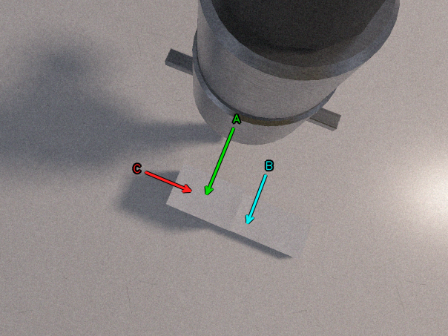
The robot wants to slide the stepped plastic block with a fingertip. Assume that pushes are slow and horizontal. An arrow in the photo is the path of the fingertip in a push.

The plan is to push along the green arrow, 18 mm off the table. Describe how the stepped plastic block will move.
It slides, and turns counterclockwise by about 15° (seen from above).
